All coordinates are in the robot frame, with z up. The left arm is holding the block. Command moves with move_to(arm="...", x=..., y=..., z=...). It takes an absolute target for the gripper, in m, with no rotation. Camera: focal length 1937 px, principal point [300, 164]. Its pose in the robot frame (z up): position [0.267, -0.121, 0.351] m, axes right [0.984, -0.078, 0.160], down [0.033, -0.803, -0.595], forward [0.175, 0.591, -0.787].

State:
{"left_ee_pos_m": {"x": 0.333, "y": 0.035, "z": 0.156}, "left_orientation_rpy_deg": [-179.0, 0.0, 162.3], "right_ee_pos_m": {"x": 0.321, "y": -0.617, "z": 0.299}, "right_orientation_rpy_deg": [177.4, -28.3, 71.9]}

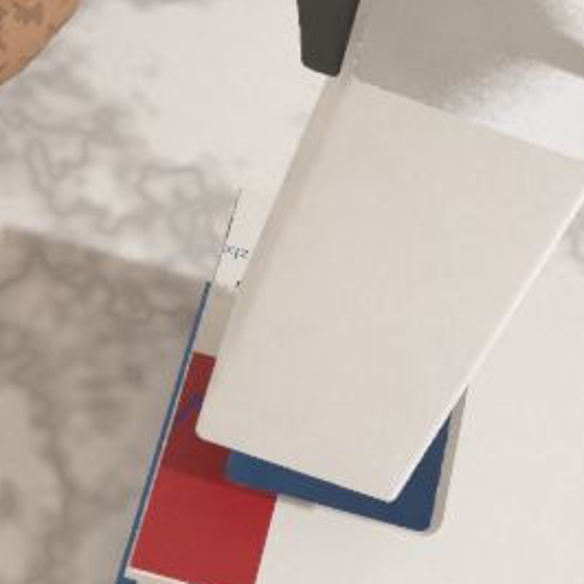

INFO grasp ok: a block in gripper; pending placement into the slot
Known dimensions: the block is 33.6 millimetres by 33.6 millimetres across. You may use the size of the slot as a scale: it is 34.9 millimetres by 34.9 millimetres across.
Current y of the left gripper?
0.035 m
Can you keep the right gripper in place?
move_to(arm="right", x=0.321, y=-0.617, z=0.299)
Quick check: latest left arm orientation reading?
[-179.0, 0.0, 162.3]
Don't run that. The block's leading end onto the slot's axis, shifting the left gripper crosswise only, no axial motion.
move_to(arm="left", x=0.340, y=0.036, z=0.156)
